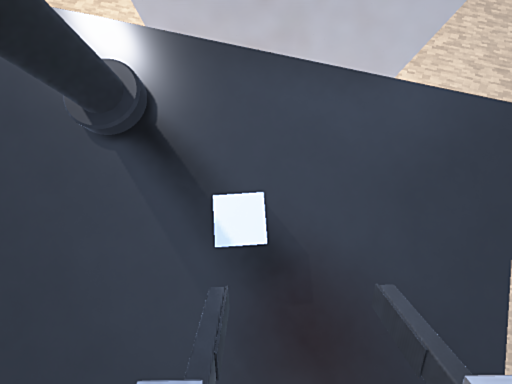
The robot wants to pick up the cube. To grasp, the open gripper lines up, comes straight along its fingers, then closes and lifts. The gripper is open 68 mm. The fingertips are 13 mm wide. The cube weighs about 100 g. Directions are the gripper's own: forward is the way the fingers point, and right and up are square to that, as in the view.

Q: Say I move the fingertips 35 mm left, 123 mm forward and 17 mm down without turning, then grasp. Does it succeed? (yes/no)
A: yes

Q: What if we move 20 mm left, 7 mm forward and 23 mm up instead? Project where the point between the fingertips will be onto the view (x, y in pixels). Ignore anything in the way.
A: (258, 245)
